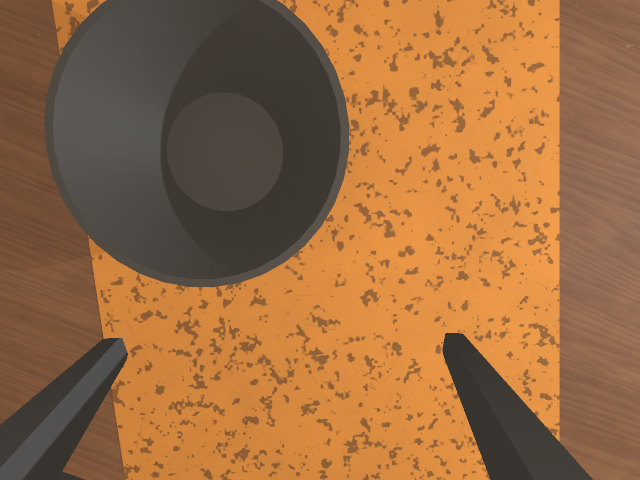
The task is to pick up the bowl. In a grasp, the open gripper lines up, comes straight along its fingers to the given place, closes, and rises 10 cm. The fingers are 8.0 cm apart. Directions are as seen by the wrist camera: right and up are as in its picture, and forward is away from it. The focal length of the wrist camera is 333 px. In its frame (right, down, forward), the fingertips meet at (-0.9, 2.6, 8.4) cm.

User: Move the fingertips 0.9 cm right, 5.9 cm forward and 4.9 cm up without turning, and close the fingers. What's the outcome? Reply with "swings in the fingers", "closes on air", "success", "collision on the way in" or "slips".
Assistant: swings in the fingers

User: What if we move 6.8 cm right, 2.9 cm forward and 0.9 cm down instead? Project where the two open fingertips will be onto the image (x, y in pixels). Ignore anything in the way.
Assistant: (376, 344) and (613, 340)

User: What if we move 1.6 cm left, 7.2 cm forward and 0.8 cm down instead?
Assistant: (180, 314) and (351, 311)

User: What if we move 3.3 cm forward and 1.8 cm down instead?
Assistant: (180, 368) and (408, 365)

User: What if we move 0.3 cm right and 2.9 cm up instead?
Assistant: (135, 232) and (454, 227)

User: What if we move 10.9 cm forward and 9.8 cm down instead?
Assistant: (235, 455) and (373, 453)

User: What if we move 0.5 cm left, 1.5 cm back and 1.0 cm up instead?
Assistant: (59, 319) and (445, 313)

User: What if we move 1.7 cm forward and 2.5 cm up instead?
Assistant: (157, 246) and (423, 241)

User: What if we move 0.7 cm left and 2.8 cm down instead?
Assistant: (96, 458) and (415, 454)
